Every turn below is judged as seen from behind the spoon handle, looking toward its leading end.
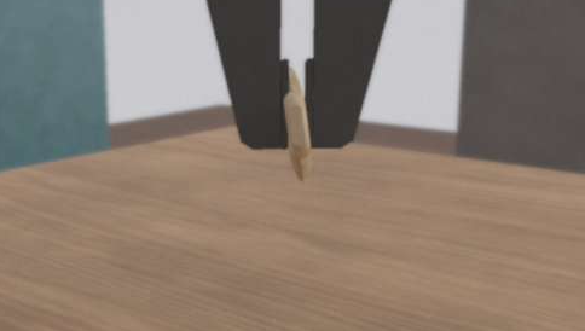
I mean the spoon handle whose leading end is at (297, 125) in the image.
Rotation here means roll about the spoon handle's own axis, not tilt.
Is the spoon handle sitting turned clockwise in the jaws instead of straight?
yes

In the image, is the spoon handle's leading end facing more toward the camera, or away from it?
toward

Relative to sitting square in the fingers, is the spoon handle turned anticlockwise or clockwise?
clockwise
